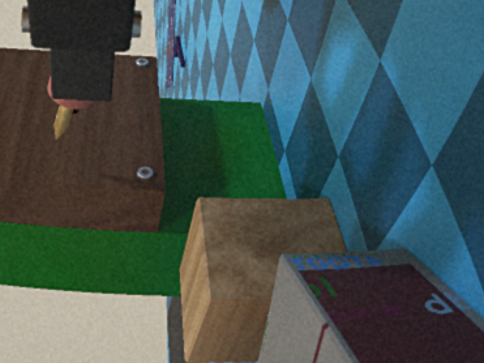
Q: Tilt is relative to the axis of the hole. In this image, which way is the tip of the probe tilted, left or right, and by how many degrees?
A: Left, 12 degrees
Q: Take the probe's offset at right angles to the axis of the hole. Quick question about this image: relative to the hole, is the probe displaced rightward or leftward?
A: It's displaced leftward.
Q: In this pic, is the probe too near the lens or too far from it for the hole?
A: Too near
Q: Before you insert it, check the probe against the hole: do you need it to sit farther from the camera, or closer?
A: Farther
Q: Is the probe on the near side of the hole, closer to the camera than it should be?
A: Yes
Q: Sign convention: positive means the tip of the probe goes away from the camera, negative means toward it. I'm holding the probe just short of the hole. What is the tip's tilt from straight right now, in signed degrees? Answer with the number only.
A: 6
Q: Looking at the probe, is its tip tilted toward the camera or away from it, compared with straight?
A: away
